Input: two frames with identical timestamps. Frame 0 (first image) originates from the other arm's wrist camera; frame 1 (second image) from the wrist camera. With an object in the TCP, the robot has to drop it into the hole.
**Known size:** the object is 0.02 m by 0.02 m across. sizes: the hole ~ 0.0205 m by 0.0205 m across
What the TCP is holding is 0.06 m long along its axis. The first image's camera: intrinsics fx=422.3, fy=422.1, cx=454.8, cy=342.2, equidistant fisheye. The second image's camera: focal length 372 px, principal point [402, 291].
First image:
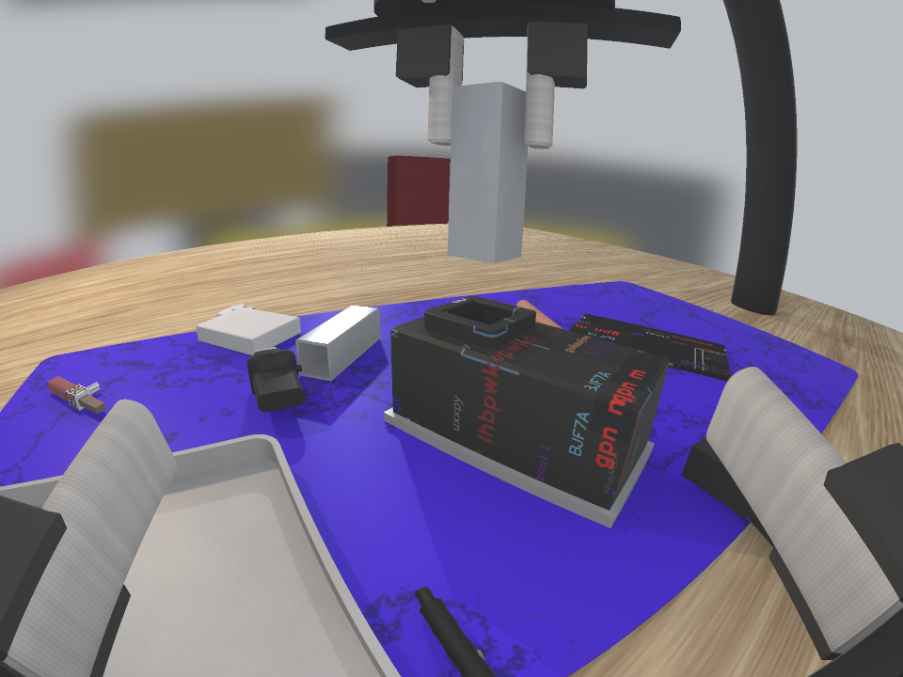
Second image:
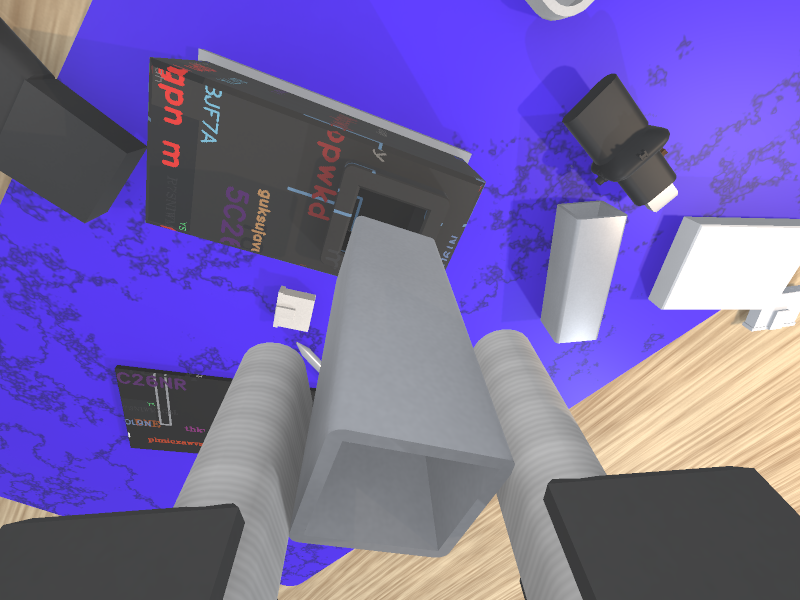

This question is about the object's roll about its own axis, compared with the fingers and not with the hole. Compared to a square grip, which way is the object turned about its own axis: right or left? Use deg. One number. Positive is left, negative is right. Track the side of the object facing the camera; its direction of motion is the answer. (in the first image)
21

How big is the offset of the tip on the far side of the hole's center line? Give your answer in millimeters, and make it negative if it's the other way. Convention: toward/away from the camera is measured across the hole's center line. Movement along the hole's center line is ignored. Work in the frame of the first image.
0

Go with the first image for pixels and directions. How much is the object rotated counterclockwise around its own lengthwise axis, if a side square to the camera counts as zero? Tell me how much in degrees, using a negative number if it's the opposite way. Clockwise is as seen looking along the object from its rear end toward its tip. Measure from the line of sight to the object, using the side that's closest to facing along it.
-34
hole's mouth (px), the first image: [481, 310]
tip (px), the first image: [484, 255]
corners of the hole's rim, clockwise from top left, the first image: [442, 310], [475, 300], [519, 311], [489, 323]
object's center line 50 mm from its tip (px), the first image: [491, 116]
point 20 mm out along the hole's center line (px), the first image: [484, 258]
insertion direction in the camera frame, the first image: [-0.04, 0.93, 0.37]
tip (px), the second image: [384, 263]
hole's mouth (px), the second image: [383, 232]
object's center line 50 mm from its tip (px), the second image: [393, 429]
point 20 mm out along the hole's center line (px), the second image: [384, 262]
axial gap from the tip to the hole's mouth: 21 mm
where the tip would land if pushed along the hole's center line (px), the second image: [383, 232]
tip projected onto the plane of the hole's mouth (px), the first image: [481, 310]
